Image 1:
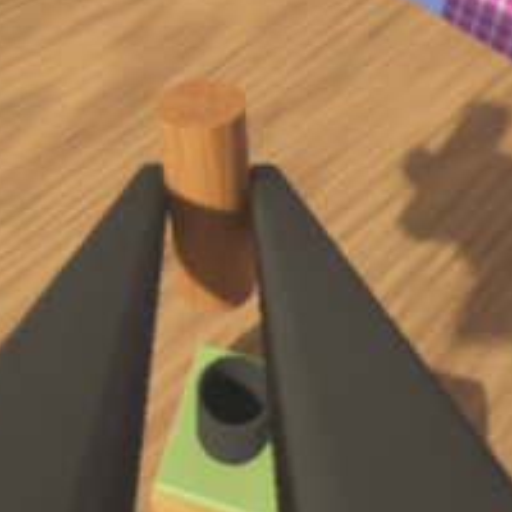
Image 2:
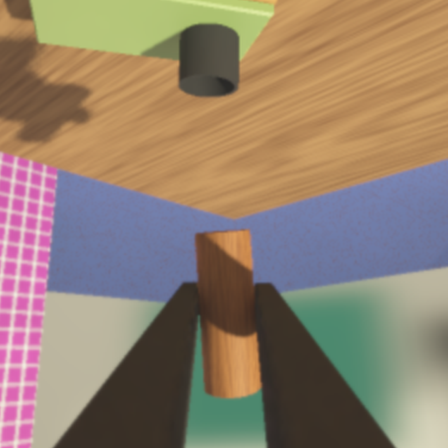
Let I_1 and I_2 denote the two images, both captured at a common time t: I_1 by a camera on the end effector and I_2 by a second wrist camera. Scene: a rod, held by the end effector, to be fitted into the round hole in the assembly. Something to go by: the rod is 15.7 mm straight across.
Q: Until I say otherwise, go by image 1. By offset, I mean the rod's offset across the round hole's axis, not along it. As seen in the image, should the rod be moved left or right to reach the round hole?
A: Right
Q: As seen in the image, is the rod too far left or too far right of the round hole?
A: Too far left
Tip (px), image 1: [216, 282]
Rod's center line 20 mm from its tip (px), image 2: [226, 303]
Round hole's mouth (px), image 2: [208, 86]
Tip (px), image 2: [222, 231]
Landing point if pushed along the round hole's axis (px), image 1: [214, 399]
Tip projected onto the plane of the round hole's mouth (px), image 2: [224, 84]
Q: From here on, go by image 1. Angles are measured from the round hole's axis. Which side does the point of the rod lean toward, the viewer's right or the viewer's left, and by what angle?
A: The viewer's right, 5°
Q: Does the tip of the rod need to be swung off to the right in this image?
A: No.
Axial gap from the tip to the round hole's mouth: 44.2 mm
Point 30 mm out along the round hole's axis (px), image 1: [238, 315]
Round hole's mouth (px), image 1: [234, 391]
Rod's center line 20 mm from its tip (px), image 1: [209, 204]
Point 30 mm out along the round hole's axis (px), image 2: [206, 183]
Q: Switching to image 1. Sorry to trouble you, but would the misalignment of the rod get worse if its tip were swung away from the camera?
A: No
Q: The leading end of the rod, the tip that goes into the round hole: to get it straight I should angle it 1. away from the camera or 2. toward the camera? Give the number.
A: 1
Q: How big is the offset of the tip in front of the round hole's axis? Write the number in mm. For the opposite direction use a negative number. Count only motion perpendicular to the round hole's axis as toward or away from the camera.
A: 2.2
